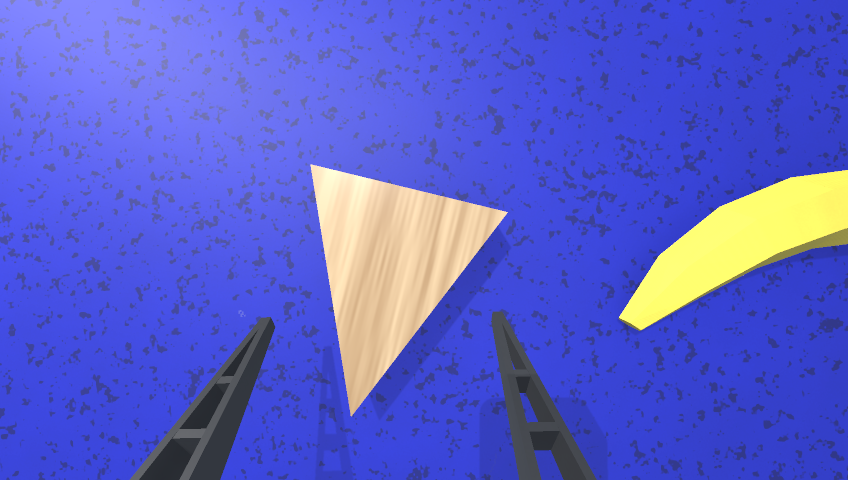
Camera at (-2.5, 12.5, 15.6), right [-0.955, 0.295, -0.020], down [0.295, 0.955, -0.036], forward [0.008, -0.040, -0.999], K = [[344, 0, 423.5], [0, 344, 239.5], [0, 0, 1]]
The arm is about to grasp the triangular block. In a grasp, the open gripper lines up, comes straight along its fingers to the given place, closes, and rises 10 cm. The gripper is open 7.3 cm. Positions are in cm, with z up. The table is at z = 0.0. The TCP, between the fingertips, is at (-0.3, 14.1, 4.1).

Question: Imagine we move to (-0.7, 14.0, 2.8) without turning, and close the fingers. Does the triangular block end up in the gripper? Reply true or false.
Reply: false
